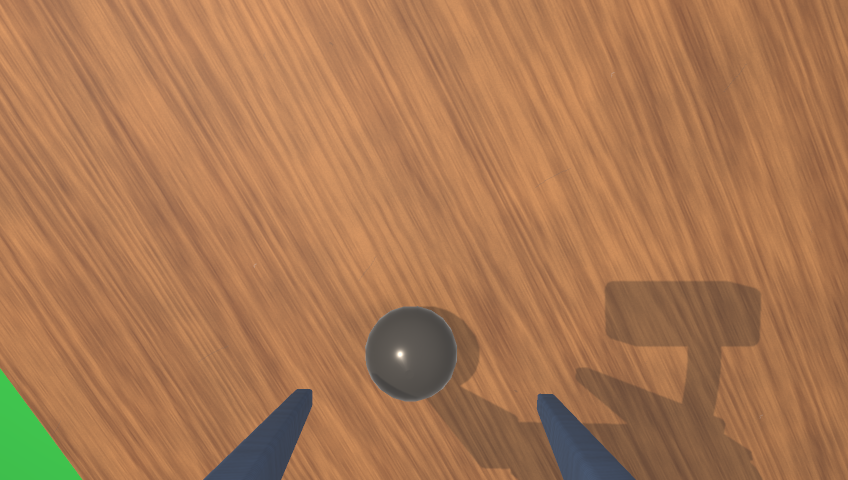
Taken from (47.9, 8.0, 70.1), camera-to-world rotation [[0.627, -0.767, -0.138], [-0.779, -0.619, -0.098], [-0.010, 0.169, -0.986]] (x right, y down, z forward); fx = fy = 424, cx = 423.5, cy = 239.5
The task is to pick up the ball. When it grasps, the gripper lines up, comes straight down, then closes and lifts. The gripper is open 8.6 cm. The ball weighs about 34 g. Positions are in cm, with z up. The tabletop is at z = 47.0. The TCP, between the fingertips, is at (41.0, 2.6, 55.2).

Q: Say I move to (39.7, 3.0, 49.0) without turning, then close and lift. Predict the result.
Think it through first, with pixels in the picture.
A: Open fingertips: (322, 349) and (484, 352)
Their height above the table: 2.0 cm
Way in: clear.
The fingers overlap it by 2.8 cm from their tips.
Width at the pads: 4.6 cm
Once gripped, the pads press on it head-on.
Weight: about 34 g
Center of mass: (411, 352), 0.1 cm horizontally from the middle of where it's gripped
The pads can hold that.
Answer: It's held firmly, and lifts cleanly.
